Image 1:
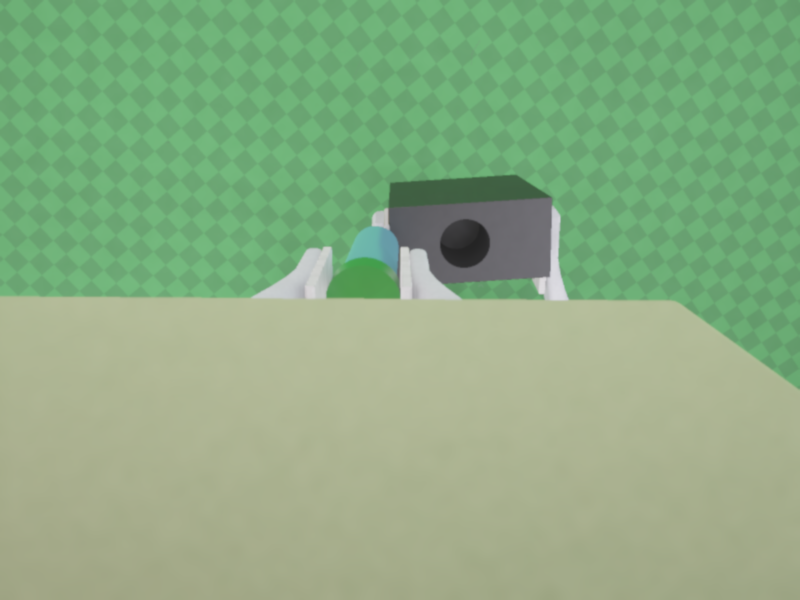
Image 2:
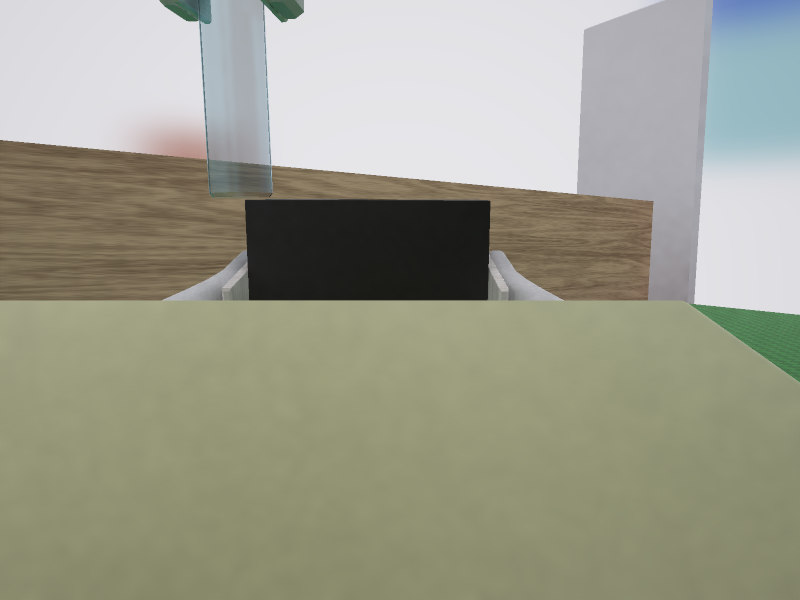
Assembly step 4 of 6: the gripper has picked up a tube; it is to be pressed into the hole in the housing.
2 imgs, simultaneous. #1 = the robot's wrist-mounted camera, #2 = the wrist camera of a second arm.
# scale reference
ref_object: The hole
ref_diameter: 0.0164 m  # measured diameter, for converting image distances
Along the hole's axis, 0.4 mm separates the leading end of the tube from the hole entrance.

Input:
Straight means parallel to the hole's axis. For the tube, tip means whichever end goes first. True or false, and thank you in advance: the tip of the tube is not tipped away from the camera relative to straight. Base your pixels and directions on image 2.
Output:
True
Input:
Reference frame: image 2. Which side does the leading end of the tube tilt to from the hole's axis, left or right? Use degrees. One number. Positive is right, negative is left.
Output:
0.7
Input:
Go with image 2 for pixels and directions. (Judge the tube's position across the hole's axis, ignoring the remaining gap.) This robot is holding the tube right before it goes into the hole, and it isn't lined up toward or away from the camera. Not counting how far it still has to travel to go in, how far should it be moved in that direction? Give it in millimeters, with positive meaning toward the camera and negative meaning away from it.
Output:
+6.1 mm
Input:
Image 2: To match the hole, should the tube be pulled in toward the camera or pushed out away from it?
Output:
Pulled in
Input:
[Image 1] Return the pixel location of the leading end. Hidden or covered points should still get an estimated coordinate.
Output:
(376, 247)
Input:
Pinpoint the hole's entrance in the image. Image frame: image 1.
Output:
(465, 243)
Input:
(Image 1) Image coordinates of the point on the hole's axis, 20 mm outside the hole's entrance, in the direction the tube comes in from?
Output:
(472, 260)
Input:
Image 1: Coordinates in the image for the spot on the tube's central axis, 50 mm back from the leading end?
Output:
(365, 293)
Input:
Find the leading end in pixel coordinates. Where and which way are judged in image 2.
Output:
(241, 197)
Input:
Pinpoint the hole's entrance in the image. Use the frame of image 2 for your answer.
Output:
(362, 199)
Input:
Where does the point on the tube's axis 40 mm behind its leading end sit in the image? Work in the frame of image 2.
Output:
(232, 20)
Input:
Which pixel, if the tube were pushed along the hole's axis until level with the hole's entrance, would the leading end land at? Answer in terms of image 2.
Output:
(241, 199)
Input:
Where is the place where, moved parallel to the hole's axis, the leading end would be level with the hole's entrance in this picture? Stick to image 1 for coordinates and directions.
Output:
(376, 247)
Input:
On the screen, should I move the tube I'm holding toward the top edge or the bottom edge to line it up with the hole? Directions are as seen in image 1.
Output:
top
